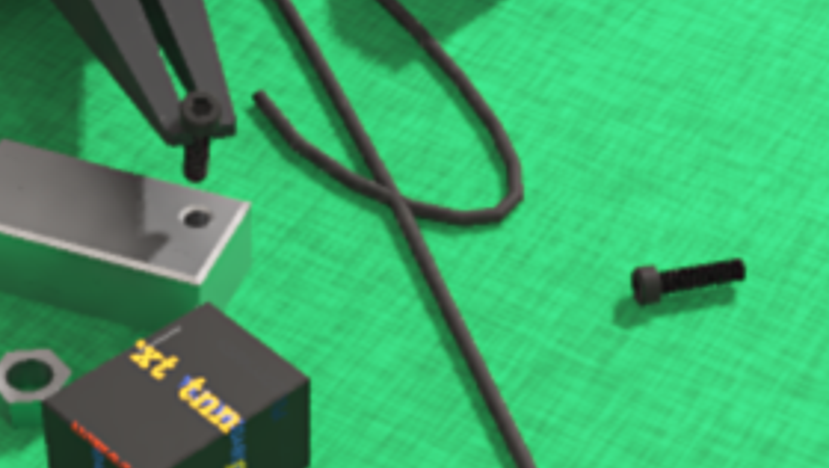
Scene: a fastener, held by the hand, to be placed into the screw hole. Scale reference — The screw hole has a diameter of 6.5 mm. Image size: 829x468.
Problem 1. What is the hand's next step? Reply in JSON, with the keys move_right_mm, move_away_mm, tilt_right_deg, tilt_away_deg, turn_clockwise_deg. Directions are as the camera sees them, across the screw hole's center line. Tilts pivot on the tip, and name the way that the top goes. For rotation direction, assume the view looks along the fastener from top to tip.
{"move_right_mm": 0.0, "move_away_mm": -1.9, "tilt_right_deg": -4, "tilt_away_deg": 19, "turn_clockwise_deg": 0}
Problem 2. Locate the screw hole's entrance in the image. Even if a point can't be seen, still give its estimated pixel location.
(196, 216)
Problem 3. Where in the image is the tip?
(195, 172)
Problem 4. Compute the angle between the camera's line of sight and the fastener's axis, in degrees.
32
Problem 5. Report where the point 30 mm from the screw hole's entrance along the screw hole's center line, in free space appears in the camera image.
(192, 111)
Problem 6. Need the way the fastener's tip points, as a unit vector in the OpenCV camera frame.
[-0.14, 0.40, 0.91]
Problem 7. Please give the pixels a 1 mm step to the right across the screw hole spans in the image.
4.4
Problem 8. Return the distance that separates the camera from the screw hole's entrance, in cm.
56.7 cm
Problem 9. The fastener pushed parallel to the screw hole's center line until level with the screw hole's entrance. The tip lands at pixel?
(196, 211)
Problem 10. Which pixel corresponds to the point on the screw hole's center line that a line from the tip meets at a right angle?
(195, 178)
